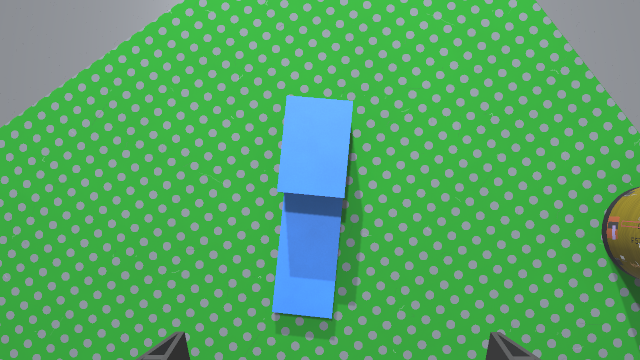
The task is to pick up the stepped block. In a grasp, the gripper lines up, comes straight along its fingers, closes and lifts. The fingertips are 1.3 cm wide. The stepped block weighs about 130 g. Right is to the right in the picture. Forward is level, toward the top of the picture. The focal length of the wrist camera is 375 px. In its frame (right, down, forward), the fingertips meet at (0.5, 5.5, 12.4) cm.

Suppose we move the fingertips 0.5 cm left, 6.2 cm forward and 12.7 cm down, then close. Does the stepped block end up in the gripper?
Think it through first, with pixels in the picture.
Open fingertips: (254, 182) and (400, 180)
Their height above the table: 1.7 cm
Way in: clear.
The fingers overlap it by 2.8 cm from their tips.
Width at the pads: 4.1 cm
Once gripped, the pads press on it head-on.
Weight: about 130 g
Center of mass: (314, 177)
The pads can hold that.
Answer: Yes

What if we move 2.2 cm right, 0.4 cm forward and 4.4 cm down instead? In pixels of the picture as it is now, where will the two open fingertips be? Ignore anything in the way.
(274, 300) and (497, 300)
